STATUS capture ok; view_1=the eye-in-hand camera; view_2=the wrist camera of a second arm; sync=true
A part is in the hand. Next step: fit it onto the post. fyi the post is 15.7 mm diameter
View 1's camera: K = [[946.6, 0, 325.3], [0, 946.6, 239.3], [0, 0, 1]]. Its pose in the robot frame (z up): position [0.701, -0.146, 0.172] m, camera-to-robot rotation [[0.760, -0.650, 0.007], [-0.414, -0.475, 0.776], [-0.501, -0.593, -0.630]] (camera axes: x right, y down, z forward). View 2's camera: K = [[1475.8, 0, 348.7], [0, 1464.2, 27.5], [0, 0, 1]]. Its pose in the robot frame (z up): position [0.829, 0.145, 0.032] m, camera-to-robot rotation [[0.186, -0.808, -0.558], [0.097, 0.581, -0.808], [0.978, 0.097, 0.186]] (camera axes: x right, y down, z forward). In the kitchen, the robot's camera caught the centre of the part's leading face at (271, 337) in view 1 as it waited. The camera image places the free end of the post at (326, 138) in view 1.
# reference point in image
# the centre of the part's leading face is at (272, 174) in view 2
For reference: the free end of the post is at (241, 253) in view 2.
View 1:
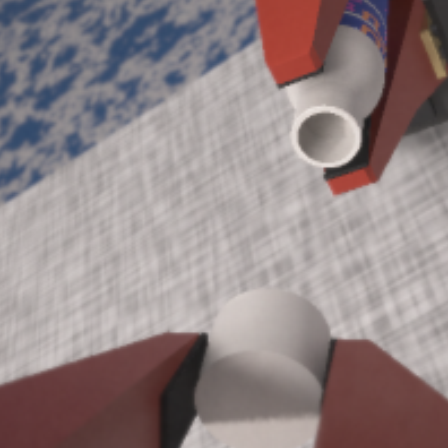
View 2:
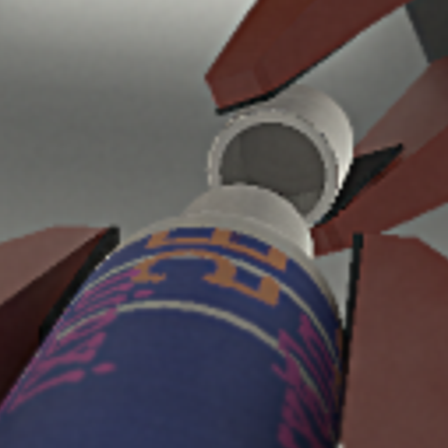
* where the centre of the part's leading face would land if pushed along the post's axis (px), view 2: (226, 307)
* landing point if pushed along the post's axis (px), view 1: (303, 152)
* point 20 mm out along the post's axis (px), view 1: (319, 186)
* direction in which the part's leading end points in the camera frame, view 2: [-0.13, 0.19, -0.97]
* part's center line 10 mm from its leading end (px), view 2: (283, 156)
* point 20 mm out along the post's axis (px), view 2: (258, 206)
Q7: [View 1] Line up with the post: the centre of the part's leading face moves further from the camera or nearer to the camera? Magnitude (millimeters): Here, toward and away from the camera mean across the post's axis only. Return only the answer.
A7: 4.6 mm nearer
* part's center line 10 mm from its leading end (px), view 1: (265, 373)
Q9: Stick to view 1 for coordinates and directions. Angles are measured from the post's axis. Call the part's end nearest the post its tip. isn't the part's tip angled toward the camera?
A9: no
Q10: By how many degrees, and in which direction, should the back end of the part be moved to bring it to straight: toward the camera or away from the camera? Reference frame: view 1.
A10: 6.5°, away from the camera
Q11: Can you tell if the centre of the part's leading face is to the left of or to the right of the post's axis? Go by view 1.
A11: left
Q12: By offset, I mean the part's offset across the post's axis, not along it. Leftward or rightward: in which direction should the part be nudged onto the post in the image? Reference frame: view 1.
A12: Rightward
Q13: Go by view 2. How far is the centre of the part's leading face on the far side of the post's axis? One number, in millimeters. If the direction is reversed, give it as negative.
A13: 6.4
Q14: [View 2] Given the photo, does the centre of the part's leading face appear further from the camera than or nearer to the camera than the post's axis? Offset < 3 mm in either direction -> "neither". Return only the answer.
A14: further
